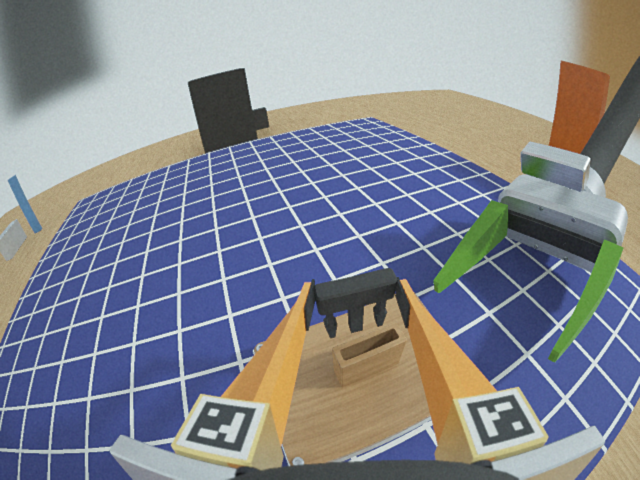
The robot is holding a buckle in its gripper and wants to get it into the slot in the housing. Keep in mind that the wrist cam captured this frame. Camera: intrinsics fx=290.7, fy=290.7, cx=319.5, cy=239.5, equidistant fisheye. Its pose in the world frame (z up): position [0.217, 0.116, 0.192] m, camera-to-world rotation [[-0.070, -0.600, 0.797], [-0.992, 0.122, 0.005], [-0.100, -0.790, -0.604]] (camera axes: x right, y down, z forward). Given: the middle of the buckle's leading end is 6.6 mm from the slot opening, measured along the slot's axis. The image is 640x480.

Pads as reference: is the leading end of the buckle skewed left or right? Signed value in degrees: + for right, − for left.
0.0

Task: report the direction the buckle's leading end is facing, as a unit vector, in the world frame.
[0.11, 0.00, -0.99]

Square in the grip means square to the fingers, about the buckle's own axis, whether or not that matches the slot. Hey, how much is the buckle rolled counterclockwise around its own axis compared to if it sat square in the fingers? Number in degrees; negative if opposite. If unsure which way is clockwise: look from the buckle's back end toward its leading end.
14.5

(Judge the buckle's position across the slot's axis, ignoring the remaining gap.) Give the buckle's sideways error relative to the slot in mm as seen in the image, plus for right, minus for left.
-9.3 mm

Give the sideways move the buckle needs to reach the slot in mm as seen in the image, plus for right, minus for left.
+9.3 mm

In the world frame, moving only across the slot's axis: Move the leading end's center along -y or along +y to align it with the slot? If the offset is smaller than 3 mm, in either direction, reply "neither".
-y

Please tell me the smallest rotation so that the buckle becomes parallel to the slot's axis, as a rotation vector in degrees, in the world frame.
[1, 3, 0]

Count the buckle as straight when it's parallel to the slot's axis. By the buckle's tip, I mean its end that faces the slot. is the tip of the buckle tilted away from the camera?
yes

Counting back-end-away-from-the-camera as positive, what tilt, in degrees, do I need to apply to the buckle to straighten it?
2.7 degrees

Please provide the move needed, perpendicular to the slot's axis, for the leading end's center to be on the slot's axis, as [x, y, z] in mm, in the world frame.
[-8.7, -7.5, -0.8]

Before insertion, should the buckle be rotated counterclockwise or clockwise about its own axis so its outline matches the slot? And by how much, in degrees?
Counterclockwise, 9.2°

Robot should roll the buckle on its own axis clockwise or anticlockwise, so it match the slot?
anticlockwise

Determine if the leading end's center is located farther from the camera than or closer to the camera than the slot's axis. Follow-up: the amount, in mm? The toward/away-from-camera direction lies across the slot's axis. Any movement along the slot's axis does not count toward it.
Farther, 6.7 mm

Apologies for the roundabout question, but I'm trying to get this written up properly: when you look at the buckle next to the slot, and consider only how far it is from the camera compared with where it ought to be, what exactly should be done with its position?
Move it closer to the camera

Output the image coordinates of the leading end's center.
[355, 327]

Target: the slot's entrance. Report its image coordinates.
[370, 344]

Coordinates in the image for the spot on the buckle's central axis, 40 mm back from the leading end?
[355, 285]

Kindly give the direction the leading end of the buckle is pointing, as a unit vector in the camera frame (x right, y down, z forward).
[0.09, 0.72, 0.69]

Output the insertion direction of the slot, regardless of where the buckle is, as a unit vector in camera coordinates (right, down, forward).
[0.07, 0.75, 0.66]

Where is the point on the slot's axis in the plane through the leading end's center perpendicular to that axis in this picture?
[370, 338]

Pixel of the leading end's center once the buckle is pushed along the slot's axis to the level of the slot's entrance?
[355, 333]
